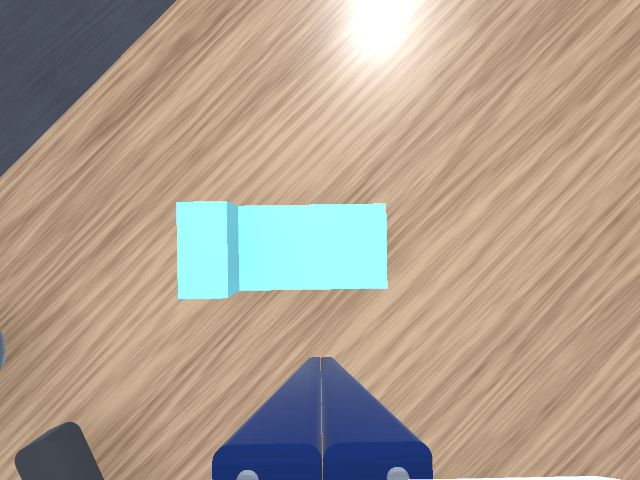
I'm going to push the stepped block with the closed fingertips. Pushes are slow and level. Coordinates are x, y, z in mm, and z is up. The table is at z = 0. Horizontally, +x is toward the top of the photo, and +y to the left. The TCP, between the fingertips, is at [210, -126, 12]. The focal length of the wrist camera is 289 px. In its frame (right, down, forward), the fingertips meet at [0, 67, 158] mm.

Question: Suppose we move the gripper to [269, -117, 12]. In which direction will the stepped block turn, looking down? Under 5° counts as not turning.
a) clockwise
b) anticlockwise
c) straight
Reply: b

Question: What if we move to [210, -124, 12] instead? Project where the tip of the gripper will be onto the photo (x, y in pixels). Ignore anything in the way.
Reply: [318, 361]
